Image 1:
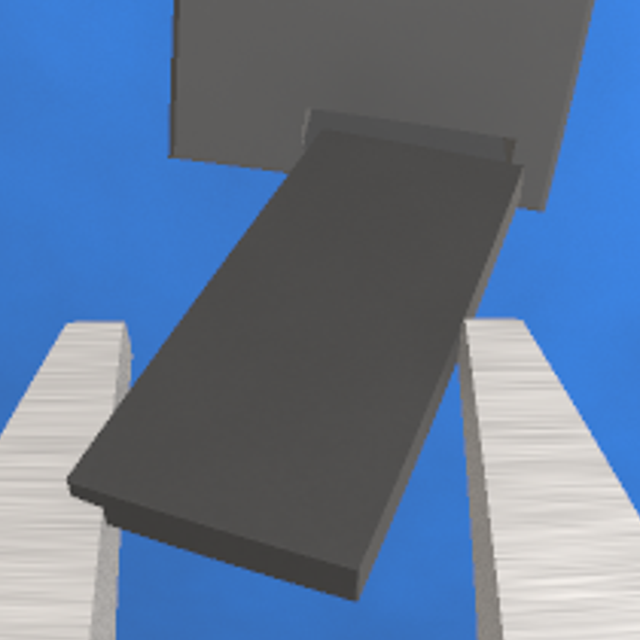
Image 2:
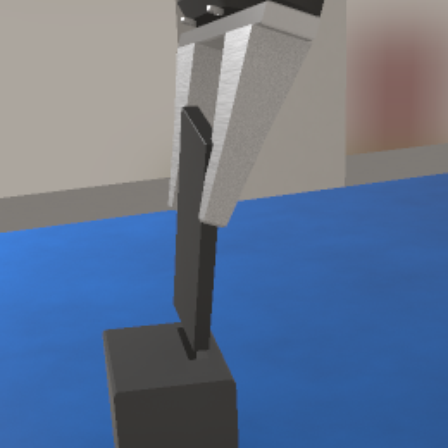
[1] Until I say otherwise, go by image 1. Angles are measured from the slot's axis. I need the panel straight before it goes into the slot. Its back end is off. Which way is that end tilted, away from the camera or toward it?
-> Away from the camera.

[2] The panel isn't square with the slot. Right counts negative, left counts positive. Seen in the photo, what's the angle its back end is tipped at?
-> 14°

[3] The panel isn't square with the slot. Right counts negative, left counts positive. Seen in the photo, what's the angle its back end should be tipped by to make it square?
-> -14°

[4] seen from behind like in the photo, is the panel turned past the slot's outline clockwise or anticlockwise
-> anticlockwise

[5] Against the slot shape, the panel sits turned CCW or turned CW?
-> CCW

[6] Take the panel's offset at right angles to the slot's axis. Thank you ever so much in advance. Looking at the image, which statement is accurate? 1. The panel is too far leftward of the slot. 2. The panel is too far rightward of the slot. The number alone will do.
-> 2

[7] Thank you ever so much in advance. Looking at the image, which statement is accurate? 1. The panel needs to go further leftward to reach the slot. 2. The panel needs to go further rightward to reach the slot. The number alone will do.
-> 1
